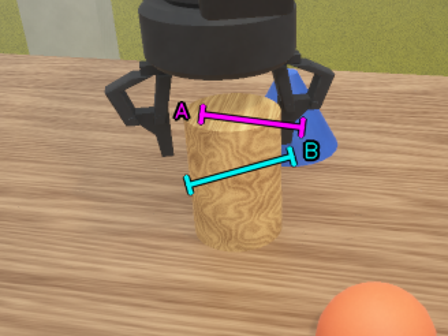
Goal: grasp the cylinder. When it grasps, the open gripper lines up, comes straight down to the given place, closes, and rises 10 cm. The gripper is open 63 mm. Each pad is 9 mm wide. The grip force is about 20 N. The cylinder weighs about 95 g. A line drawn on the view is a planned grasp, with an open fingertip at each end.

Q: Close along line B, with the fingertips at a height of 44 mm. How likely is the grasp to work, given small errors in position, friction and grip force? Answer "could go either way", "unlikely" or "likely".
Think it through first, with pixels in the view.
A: Open fingertips: (188, 185) and (291, 156)
Way in: clear.
The fingers overlap it by 31 mm from their tips.
Width at the pads: 51 mm
Once gripped, the pads press on it about 10° from head-on.
Weight: about 95 g
Center of mass: (235, 171), 11 mm horizontally from the middle of where it's gripped
The pads can hold that.
Answer: likely
